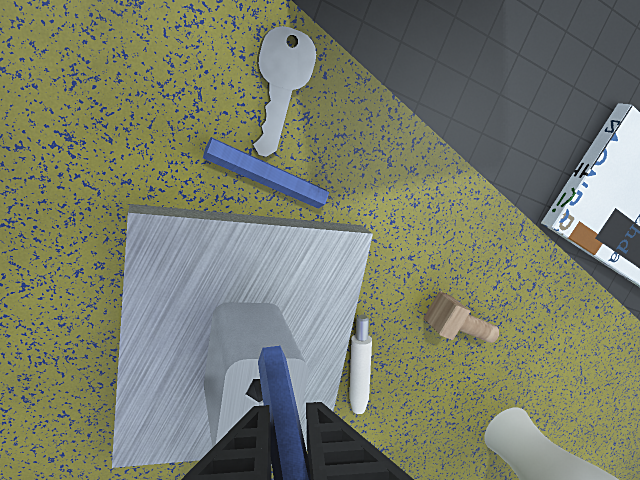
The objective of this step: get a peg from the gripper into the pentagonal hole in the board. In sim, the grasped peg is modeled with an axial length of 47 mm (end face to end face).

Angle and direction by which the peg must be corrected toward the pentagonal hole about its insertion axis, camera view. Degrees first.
11.5° clockwise

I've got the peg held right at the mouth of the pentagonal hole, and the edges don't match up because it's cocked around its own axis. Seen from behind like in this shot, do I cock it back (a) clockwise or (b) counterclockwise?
a

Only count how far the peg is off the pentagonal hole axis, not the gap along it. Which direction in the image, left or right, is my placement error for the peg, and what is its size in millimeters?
Right, 6.1 mm

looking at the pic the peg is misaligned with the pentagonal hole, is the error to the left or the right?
to the right

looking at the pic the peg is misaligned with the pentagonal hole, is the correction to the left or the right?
to the left

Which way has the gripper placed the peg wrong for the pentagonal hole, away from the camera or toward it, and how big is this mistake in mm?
Toward the camera, 17.6 mm.

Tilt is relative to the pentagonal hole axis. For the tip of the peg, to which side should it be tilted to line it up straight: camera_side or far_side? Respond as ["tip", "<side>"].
["tip", "far_side"]

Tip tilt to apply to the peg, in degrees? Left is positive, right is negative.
+6.6°

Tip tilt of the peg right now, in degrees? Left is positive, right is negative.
-6.6°
